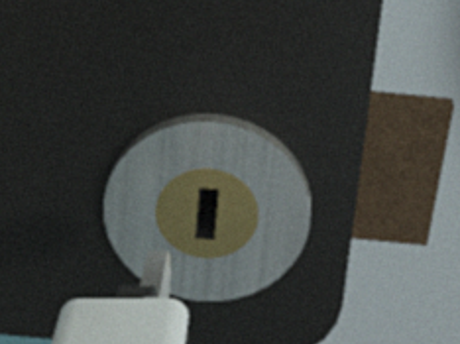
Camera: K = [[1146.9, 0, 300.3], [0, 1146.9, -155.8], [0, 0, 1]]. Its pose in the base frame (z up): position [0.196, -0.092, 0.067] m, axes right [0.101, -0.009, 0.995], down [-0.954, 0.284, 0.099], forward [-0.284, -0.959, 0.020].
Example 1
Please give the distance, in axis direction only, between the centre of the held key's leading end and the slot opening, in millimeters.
13 mm
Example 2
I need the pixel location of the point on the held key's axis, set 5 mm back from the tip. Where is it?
(156, 289)
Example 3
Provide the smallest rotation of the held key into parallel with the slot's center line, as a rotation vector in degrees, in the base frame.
[-1, 0, 10]
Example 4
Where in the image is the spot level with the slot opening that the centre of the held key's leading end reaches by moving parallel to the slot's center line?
(173, 202)
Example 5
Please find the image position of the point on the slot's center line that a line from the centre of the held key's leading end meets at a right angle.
(197, 279)
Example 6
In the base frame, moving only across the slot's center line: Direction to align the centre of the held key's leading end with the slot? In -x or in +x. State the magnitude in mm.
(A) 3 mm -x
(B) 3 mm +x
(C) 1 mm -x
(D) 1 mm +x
C
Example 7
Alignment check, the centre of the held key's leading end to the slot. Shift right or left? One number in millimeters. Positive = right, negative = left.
4
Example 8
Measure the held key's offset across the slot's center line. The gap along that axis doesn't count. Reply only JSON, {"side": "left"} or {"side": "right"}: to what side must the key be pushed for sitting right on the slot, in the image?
{"side": "right"}
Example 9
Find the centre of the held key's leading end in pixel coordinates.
(160, 267)
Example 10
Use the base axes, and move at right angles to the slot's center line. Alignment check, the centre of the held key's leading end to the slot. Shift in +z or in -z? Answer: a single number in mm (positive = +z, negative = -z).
4
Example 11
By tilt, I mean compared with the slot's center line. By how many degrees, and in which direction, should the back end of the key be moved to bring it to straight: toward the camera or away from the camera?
10°, away from the camera
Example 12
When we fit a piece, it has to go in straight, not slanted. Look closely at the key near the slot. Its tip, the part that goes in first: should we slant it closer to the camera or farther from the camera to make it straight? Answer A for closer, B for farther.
A
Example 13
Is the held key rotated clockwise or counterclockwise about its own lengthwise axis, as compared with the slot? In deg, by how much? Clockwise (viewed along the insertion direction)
counterclockwise, 6°
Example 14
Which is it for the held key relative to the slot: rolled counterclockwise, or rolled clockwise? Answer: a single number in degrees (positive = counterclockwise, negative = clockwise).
6
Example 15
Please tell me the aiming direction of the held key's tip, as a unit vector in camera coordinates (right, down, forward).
[-0.03, -0.12, 0.99]
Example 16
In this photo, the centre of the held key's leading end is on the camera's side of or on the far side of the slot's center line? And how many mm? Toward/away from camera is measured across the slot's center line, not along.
camera's side, 1 mm
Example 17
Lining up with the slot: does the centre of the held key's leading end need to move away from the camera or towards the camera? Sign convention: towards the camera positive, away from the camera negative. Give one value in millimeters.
-1
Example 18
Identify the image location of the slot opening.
(207, 213)
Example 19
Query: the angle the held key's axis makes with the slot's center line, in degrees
10°
